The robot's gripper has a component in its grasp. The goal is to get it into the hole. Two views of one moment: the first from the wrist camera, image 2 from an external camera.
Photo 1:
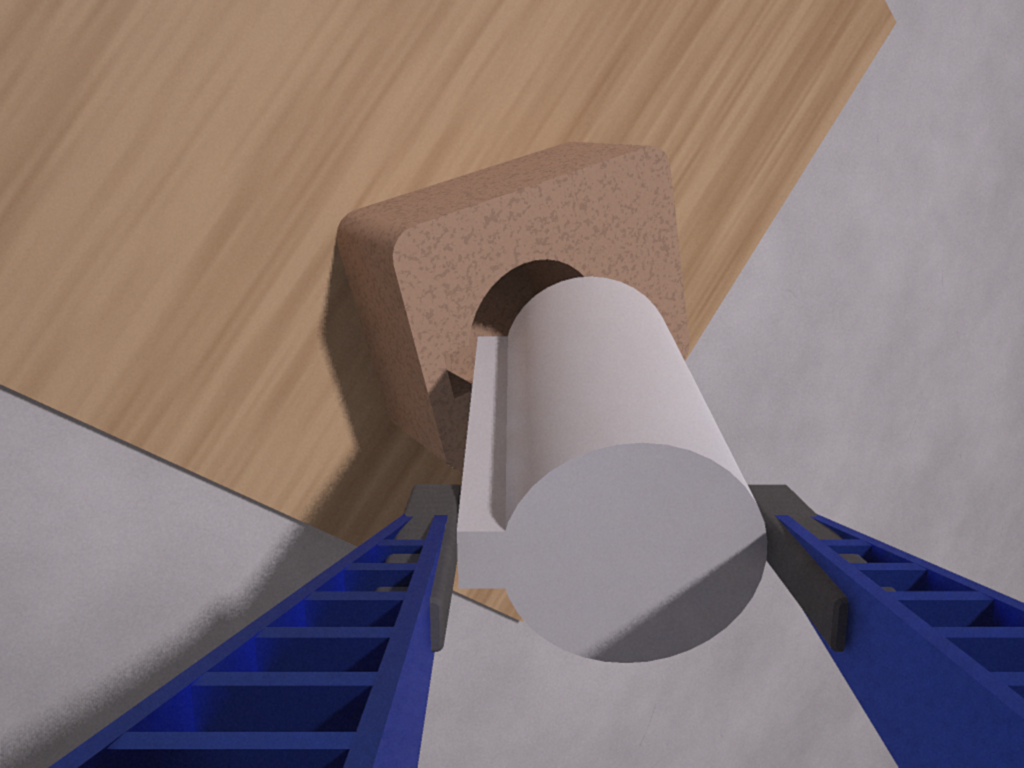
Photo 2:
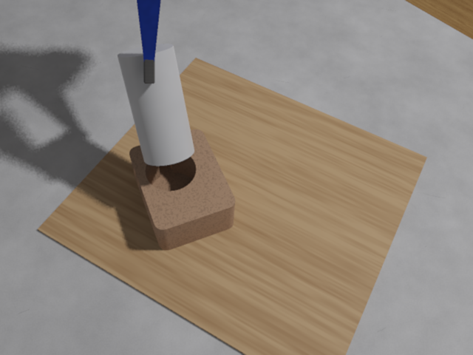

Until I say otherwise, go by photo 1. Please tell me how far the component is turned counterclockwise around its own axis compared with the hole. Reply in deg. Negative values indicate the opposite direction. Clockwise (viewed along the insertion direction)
-12
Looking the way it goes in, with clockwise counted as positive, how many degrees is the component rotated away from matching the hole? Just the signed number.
+12
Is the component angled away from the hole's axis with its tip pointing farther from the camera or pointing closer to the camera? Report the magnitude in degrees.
farther, 27°
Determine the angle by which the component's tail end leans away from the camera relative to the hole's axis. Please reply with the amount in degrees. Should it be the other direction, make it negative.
-27
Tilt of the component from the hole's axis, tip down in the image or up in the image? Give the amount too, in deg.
up, 18°
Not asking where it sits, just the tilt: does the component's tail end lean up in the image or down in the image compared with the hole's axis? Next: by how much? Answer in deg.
down, 18°
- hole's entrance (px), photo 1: (538, 338)
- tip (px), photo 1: (587, 356)
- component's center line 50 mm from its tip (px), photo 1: (609, 456)
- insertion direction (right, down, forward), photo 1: [-0.52, -0.27, 0.81]
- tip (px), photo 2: (169, 154)
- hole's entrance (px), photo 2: (170, 169)
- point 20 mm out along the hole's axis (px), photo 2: (168, 155)
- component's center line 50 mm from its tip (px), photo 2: (155, 94)
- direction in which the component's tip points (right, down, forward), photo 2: [0.15, 0.89, 0.43]
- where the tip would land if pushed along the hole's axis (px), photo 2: (171, 170)
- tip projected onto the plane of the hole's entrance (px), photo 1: (539, 337)
